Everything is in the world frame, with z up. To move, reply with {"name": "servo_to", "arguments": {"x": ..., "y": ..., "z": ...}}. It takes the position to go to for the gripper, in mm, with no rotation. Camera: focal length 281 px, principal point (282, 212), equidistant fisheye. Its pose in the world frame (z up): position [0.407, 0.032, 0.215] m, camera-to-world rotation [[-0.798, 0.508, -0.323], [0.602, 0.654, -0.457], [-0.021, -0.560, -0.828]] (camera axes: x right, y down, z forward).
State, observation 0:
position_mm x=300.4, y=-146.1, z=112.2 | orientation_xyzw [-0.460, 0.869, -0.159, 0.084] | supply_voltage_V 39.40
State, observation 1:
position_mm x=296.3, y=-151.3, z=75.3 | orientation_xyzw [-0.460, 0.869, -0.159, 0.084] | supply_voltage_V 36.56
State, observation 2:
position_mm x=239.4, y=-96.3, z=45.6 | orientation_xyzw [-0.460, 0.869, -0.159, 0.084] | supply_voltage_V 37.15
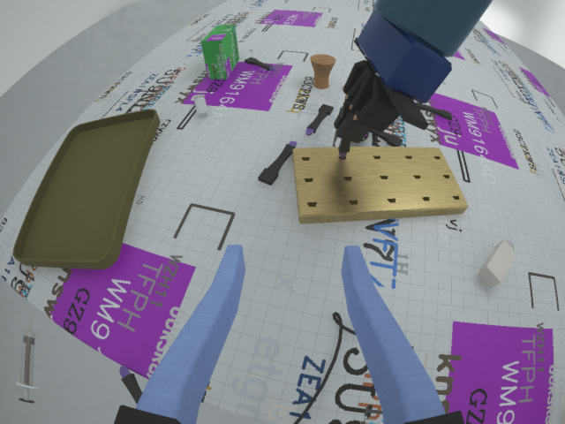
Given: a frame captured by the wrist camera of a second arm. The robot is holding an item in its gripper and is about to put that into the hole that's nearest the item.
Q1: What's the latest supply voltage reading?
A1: 37.15 V
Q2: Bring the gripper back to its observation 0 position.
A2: {"name": "servo_to", "arguments": {"x": 300.4, "y": -146.1, "z": 112.2}}
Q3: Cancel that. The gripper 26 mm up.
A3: {"name": "servo_to", "arguments": {"x": 239.4, "y": -96.3, "z": 71.6}}
